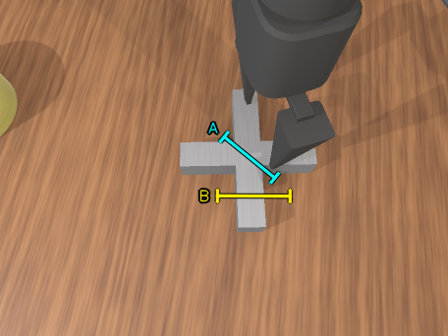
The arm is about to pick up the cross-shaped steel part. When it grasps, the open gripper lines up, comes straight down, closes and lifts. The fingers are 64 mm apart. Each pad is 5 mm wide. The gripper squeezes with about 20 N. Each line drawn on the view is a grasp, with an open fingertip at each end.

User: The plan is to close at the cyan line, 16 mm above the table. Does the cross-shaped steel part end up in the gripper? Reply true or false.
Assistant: true
